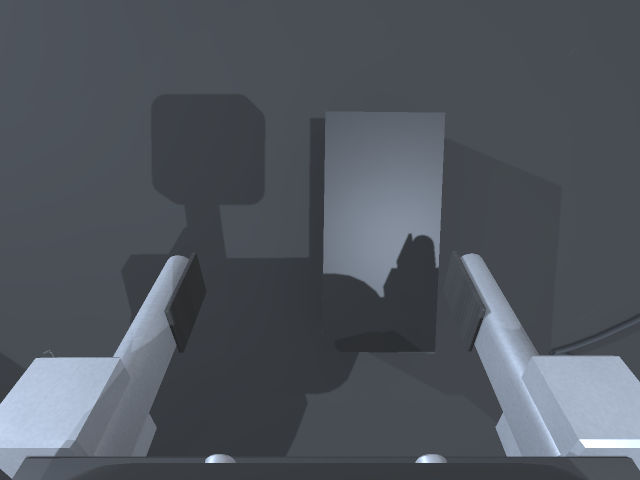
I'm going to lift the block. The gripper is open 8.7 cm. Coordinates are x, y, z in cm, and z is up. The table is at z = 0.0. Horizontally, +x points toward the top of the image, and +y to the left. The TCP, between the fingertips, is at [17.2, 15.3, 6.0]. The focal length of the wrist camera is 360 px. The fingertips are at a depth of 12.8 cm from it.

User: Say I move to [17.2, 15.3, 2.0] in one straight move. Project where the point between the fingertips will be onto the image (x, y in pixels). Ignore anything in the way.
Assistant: [324, 256]

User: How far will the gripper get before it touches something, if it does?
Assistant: About 2.5 cm

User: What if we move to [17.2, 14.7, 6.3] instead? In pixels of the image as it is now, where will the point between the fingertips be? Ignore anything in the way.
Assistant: [341, 273]

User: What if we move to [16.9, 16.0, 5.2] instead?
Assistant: [307, 274]

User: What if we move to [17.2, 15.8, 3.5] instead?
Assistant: [312, 261]

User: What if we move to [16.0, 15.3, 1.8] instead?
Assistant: [324, 281]

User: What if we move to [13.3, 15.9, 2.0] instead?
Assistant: [312, 337]

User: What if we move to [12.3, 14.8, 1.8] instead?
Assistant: [336, 355]

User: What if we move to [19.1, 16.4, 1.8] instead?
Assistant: [301, 213]
